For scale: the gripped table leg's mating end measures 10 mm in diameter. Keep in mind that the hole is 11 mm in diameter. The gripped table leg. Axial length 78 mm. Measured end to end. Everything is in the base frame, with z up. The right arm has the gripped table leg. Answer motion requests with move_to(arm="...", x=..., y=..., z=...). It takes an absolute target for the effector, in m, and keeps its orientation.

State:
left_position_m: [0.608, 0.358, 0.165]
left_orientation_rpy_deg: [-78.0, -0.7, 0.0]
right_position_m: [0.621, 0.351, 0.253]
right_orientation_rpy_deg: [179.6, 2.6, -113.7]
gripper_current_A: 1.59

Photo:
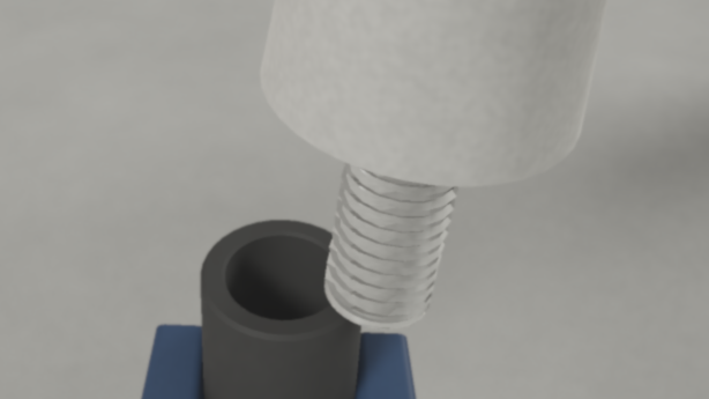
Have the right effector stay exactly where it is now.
move_to(arm="right", x=0.621, y=0.351, z=0.253)
